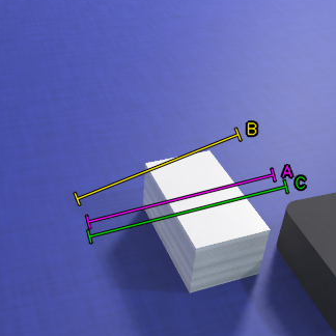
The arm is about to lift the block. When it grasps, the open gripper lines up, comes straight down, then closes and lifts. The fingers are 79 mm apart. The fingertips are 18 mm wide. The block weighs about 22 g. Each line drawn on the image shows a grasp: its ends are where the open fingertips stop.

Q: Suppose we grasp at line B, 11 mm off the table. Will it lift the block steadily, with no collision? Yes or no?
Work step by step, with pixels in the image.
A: Open fingertips: (77, 198) and (238, 134)
Way in: clear.
The fingers overlap it by 11 mm from their tips.
They meet a corner or a slope.
That's too steep for friction to hold.
Answer: No
